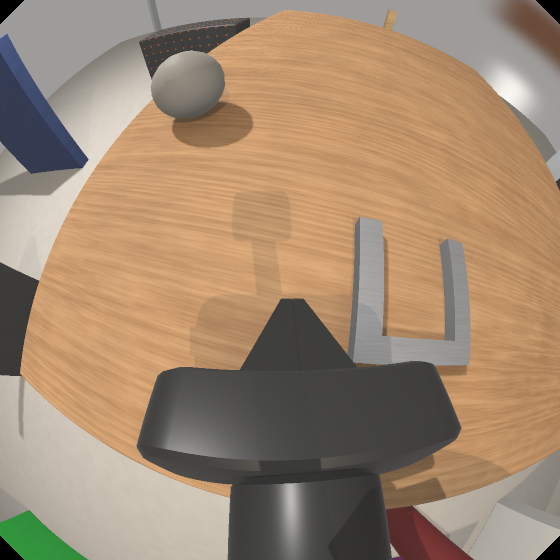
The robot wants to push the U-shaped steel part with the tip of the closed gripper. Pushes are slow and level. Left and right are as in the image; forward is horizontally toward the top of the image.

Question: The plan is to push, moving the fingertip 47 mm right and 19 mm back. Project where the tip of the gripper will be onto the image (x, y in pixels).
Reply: [372, 333]

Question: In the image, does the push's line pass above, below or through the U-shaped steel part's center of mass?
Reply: Below it

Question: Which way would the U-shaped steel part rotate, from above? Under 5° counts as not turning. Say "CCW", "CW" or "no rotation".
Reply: CCW

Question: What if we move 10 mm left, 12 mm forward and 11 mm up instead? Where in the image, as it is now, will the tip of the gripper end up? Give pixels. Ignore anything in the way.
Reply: [274, 275]
